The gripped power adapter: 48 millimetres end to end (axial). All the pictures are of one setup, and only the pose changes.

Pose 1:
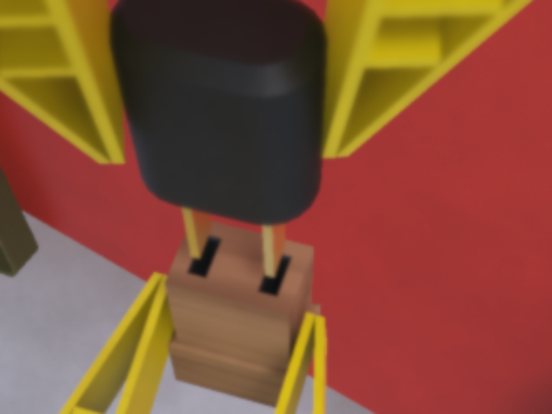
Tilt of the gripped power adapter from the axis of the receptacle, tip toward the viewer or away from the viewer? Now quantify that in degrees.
away, 1 degree
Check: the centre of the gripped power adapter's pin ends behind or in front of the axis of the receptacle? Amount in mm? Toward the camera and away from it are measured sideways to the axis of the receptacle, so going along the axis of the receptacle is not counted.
in front, 1.9 mm
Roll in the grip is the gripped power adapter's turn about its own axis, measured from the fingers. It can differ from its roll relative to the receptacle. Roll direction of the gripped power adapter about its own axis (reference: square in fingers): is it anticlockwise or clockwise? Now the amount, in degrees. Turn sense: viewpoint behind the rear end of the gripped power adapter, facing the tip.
clockwise, 20 degrees
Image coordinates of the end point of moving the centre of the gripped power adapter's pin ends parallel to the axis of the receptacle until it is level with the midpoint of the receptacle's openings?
(240, 274)

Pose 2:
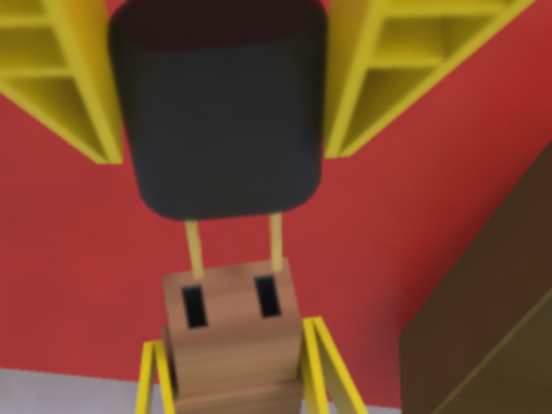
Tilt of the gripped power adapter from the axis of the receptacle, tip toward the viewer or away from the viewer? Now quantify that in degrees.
toward, 3 degrees
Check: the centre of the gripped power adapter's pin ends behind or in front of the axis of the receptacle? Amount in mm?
behind, 2.4 mm
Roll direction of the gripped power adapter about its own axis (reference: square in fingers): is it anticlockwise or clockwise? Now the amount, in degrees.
anticlockwise, 2 degrees
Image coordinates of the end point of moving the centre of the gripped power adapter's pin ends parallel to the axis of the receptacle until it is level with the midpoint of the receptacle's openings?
(236, 289)

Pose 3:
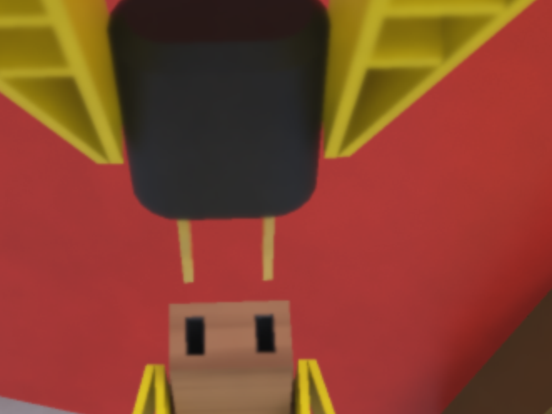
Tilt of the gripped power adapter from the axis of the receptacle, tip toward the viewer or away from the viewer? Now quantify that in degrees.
0 degrees
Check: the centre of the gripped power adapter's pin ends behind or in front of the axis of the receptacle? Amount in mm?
0.0 mm
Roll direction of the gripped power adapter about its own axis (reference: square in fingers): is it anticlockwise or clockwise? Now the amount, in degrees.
0 degrees
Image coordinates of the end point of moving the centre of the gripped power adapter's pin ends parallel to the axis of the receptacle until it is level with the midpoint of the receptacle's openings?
(230, 334)

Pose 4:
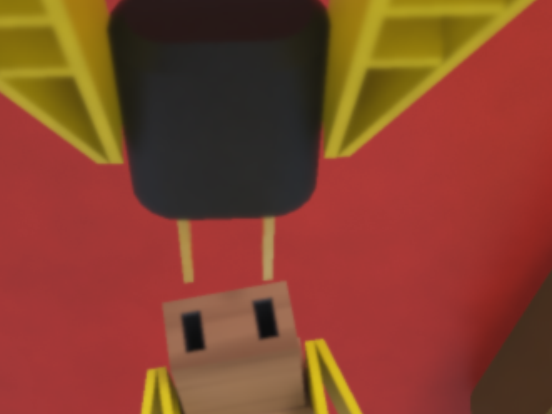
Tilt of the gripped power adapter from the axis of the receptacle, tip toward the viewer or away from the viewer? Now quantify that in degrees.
away, 2 degrees
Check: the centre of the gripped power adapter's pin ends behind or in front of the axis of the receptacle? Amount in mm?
behind, 2.9 mm
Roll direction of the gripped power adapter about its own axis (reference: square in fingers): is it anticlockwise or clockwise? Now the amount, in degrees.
0 degrees
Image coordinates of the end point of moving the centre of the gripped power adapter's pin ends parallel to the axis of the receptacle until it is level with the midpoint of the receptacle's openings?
(236, 309)

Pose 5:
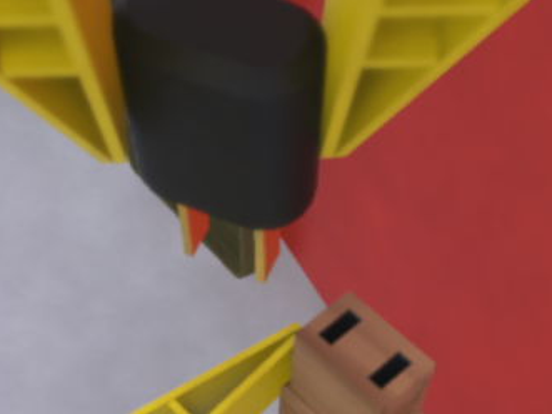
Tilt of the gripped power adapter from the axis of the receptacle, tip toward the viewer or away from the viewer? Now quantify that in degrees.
away, 4 degrees
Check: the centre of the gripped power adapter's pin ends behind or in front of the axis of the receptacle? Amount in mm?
behind, 1.8 mm
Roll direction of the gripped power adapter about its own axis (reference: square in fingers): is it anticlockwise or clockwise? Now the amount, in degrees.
clockwise, 26 degrees
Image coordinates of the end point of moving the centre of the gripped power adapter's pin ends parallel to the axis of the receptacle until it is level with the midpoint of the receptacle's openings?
(234, 329)

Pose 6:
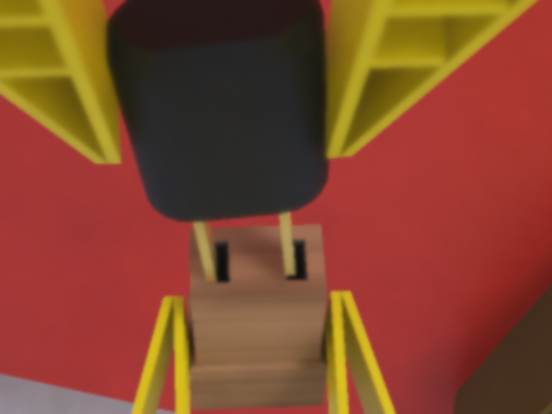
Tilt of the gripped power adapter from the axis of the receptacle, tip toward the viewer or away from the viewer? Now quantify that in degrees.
away, 1 degree
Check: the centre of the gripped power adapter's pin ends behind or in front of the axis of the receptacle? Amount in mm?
in front, 1.6 mm
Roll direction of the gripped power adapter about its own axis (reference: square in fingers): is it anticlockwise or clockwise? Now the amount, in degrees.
0 degrees
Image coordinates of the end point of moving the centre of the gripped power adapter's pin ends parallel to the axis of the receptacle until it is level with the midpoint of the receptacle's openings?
(250, 268)

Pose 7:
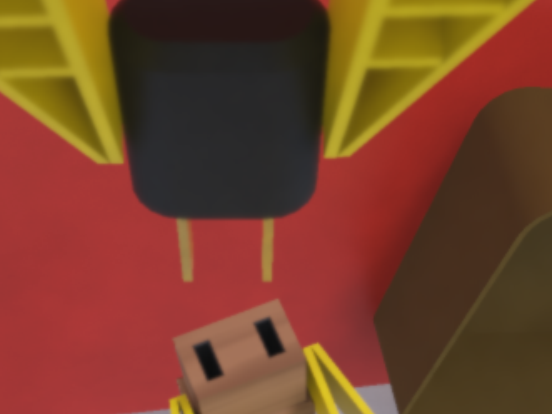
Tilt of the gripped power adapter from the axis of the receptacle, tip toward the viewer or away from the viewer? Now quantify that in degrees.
toward, 5 degrees
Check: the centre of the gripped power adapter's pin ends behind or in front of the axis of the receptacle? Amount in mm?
in front, 0.3 mm
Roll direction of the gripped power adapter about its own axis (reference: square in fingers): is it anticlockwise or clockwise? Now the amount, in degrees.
clockwise, 2 degrees
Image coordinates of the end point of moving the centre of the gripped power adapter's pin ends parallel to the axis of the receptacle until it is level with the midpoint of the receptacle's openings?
(239, 350)

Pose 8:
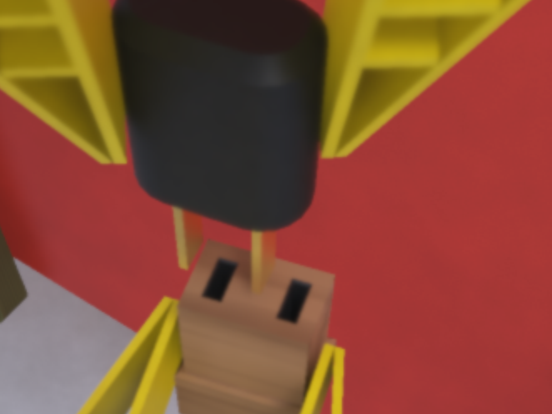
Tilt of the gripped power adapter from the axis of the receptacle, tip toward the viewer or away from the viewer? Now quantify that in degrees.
0 degrees
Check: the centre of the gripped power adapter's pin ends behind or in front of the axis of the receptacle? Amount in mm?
behind, 3.9 mm
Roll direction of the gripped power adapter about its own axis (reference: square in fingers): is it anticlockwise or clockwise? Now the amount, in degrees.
clockwise, 25 degrees
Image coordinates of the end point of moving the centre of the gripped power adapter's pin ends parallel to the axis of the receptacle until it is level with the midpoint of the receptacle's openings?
(227, 271)
